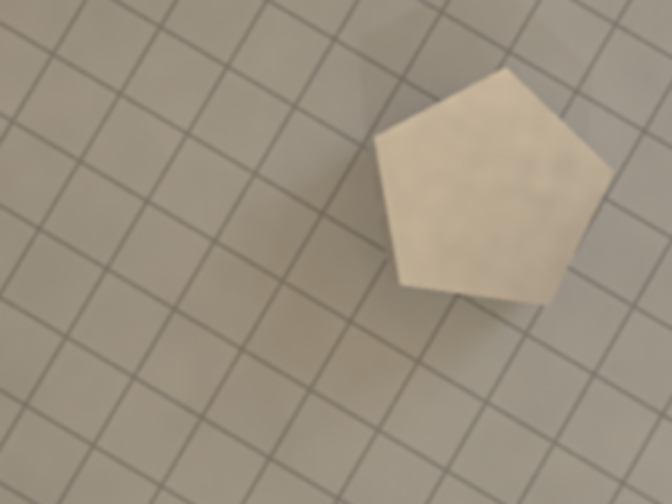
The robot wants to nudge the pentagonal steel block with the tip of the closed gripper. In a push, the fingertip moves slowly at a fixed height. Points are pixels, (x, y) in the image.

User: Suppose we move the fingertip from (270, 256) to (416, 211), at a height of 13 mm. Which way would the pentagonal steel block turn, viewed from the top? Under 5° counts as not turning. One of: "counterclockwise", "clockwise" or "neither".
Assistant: neither
